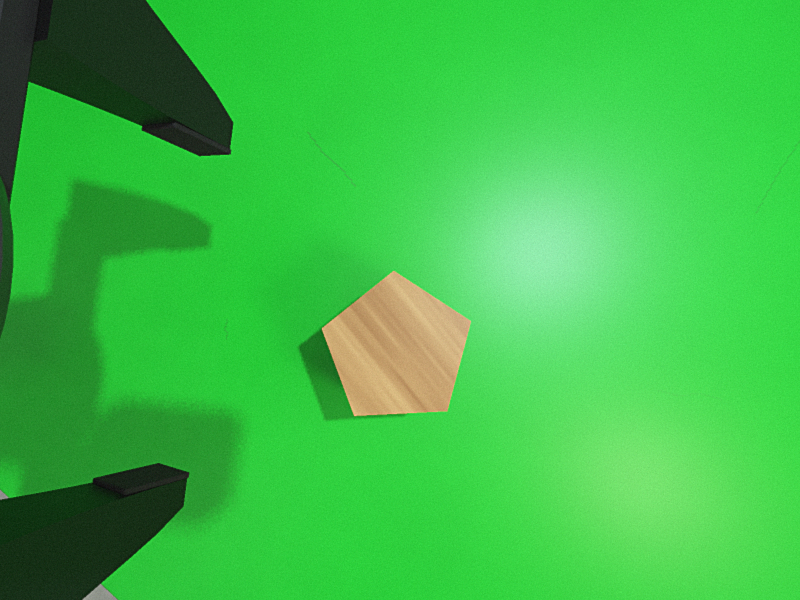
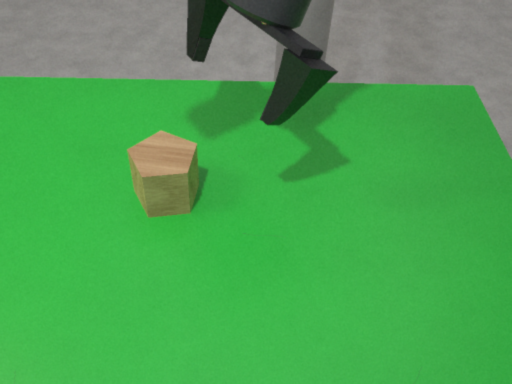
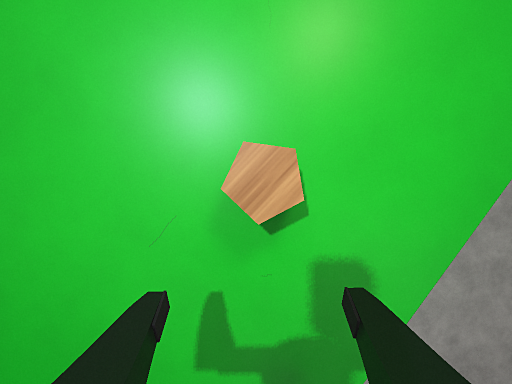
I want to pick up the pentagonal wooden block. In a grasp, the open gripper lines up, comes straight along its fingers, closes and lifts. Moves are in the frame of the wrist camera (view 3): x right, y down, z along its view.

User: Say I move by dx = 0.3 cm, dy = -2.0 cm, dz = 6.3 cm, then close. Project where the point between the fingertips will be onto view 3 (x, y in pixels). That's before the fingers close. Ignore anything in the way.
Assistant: (260, 235)

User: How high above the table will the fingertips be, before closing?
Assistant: 1.9 cm

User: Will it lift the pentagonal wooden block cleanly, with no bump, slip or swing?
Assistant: No.
